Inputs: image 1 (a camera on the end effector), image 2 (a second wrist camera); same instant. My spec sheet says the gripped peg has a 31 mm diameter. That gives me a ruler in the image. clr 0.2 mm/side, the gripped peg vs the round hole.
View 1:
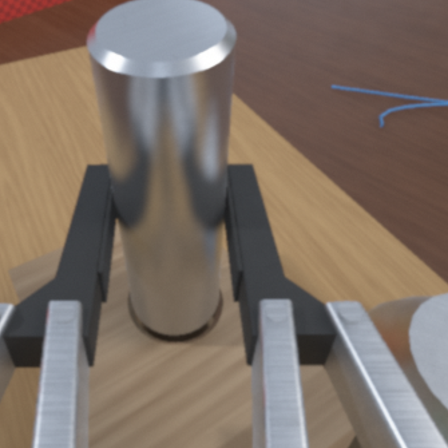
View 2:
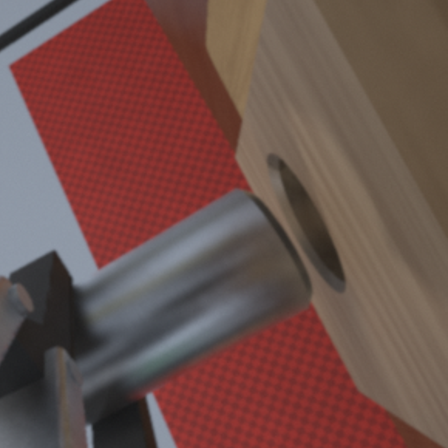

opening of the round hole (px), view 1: (175, 299)
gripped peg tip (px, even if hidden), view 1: (175, 294)
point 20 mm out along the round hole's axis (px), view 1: (175, 265)
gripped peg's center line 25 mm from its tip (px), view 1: (173, 253)
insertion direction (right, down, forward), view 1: [-0.01, 0.79, 0.61]
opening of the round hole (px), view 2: (304, 223)
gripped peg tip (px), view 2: (277, 244)
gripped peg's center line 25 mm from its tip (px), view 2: (178, 300)
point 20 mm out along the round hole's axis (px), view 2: (221, 264)
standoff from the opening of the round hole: 0.72 cm
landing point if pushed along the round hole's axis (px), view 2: (309, 228)
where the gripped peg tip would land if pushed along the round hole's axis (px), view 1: (175, 306)
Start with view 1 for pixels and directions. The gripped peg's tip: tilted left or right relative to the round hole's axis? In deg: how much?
2° right
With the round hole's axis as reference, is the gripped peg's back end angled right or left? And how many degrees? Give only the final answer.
2° left
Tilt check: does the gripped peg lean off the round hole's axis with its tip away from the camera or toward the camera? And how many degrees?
4° away
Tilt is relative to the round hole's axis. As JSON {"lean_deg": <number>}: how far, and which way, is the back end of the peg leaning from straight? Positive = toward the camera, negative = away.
{"lean_deg": 4}
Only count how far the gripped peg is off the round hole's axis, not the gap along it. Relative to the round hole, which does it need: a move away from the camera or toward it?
away
